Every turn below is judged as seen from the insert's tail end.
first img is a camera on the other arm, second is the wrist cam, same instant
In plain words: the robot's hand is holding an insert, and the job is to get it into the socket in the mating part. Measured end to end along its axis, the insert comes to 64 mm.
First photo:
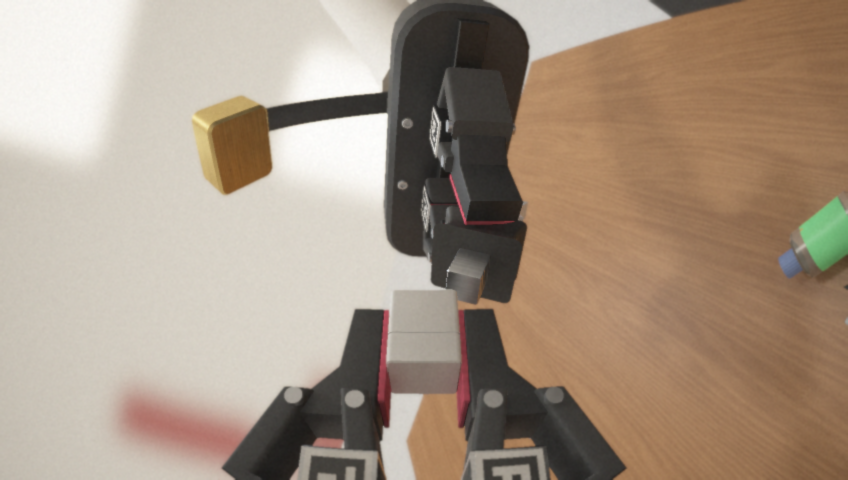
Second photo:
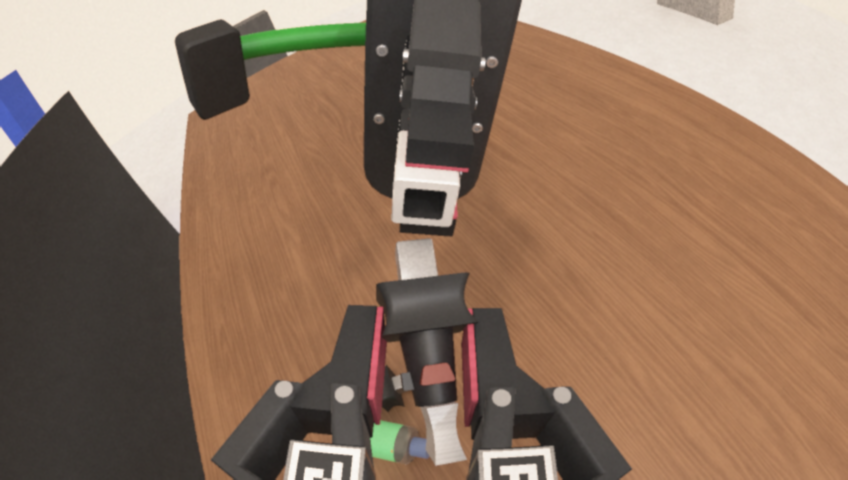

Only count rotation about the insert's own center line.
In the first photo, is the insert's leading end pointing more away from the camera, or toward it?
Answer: toward
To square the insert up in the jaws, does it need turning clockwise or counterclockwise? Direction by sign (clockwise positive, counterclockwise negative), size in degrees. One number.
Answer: -6
